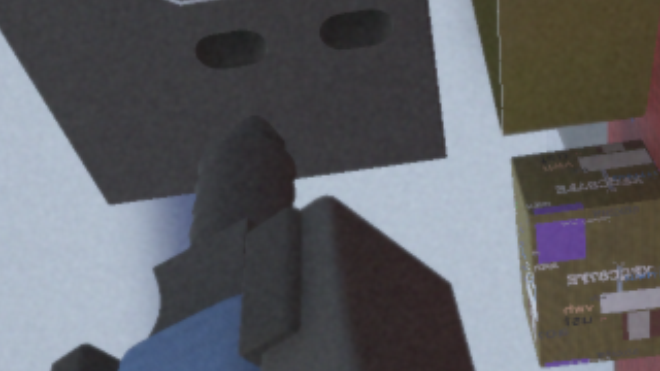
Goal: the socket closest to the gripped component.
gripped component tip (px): [250, 127]
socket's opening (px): [231, 50]
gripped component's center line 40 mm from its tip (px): [233, 351]
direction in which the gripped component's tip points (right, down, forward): [0.00, -0.67, 0.74]
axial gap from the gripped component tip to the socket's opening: 16 mm
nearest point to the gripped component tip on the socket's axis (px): [227, 122]
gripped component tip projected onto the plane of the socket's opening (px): [253, 55]

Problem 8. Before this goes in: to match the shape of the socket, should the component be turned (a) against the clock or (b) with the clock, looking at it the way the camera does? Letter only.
b

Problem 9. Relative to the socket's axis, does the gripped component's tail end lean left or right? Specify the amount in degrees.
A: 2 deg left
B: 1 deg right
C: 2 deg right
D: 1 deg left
A

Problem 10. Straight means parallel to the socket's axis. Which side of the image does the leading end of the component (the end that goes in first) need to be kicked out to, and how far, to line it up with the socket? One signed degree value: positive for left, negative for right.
2°

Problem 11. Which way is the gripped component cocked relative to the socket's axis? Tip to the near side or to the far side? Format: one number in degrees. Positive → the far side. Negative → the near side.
6

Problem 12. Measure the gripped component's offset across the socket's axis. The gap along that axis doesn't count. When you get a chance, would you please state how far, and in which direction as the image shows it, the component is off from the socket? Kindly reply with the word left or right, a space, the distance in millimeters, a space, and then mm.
right 4 mm
